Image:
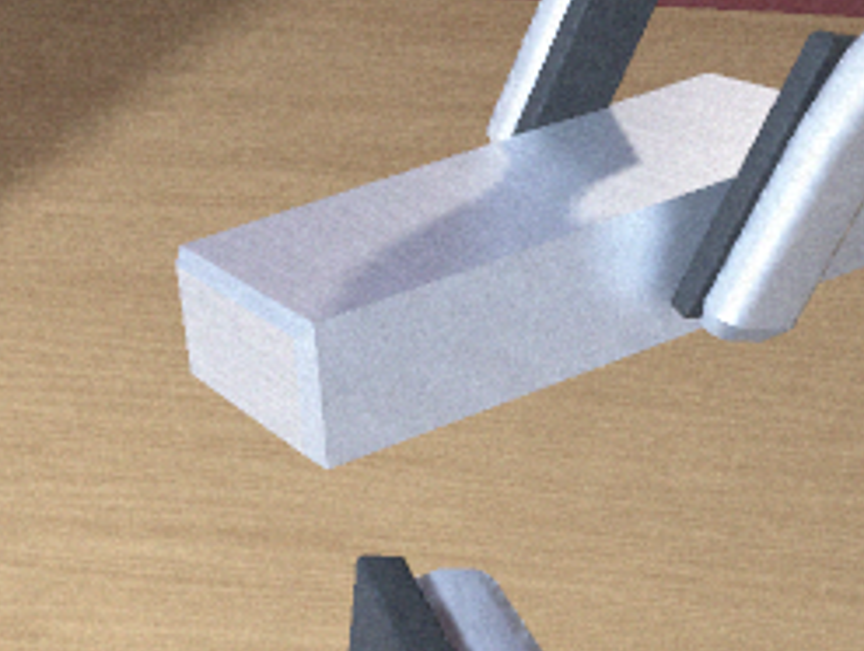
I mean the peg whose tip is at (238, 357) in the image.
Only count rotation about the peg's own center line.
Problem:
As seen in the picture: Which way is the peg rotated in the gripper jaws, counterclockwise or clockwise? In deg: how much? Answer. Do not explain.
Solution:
12 deg counterclockwise
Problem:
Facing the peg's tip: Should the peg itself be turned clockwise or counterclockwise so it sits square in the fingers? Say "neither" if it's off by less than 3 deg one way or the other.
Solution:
Clockwise
